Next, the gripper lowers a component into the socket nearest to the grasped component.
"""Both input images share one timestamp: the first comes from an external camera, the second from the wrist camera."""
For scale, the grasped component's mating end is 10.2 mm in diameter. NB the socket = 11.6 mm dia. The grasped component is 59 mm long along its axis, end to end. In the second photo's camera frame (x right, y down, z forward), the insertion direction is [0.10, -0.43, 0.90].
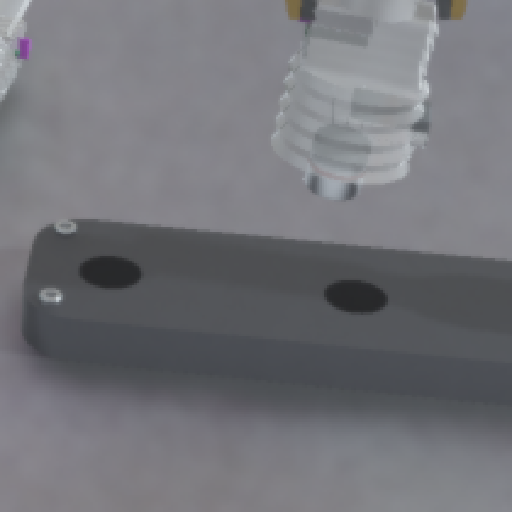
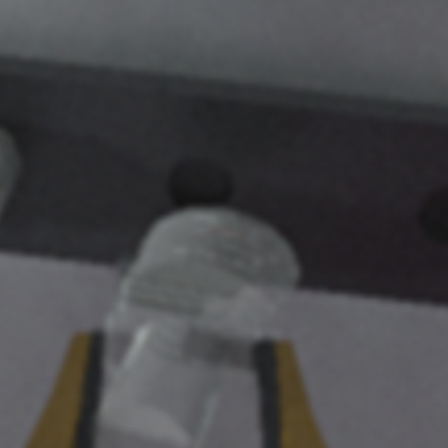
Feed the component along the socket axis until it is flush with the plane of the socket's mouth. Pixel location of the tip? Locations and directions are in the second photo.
(237, 184)

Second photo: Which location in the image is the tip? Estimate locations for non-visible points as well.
(227, 245)

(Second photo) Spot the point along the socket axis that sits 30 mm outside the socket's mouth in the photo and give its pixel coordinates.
(182, 267)

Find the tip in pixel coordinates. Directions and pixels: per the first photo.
(331, 186)

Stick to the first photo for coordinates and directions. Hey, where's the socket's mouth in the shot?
(355, 296)

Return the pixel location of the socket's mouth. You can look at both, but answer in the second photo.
(199, 186)

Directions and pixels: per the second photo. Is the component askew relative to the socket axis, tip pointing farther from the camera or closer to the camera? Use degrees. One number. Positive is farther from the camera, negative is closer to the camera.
1.3

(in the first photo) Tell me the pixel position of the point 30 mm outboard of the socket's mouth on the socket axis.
(373, 151)

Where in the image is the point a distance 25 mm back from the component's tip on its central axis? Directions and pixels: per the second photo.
(196, 318)

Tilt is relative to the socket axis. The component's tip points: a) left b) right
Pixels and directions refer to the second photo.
b

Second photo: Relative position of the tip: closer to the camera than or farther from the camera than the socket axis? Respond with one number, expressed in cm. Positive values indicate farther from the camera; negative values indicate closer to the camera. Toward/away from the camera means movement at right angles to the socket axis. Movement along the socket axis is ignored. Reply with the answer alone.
-0.2

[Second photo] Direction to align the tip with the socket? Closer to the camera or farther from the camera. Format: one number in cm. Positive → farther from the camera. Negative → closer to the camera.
0.2

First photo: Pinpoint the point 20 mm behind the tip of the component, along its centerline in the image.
(355, 89)

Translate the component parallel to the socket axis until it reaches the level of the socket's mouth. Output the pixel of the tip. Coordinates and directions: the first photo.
(319, 296)

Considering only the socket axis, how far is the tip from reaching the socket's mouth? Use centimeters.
2.3 cm

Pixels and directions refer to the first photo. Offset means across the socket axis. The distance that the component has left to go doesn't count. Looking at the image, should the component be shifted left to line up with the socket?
No

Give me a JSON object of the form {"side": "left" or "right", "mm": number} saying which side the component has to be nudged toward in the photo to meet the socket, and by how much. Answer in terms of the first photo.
{"side": "right", "mm": 7}
